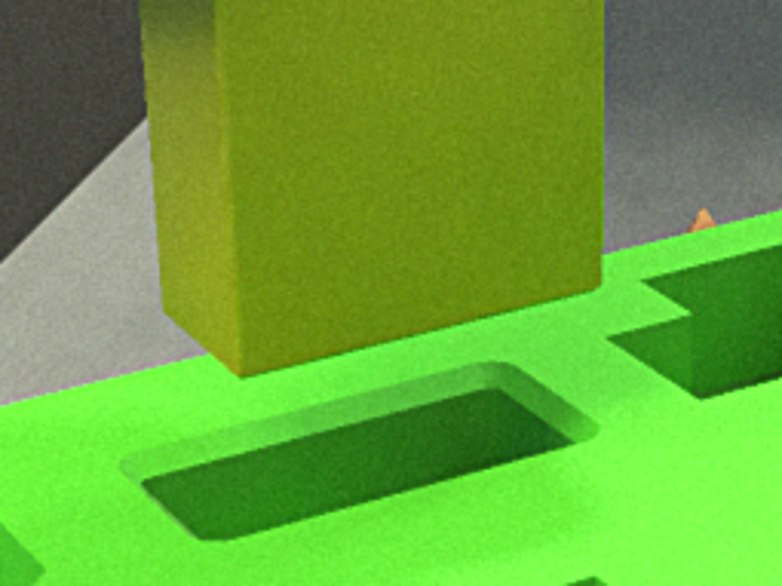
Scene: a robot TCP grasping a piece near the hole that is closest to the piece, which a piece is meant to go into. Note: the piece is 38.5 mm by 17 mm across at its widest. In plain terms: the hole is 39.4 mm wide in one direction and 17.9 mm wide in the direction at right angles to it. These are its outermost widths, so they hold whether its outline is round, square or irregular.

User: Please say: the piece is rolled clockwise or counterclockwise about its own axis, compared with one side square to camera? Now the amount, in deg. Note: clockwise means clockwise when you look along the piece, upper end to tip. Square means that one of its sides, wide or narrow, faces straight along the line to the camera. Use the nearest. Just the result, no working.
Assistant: 27° counterclockwise
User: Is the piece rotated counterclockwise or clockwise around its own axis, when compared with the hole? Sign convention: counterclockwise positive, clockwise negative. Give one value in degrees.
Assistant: 0
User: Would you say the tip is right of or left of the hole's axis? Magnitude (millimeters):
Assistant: 3.0 mm right
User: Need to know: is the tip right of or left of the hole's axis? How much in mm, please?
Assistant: 3.0 mm right
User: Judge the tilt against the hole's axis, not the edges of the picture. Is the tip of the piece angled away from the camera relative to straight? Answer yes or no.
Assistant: yes
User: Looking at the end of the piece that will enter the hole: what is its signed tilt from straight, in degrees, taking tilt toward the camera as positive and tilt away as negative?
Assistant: -2°
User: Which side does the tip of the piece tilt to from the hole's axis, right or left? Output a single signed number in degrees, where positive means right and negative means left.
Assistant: -1
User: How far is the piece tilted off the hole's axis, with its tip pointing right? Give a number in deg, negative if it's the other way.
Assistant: -1
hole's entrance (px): [360, 446]
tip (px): [384, 304]
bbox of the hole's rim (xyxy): [134, 367, 585, 534]
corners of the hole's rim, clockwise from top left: [134, 462], [494, 367], [585, 431], [212, 534]
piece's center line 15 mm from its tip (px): [378, 153]
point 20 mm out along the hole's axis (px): [348, 251]
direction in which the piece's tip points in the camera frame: [0.02, 0.85, 0.53]
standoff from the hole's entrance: 13.9 mm
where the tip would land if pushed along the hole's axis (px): [391, 437]
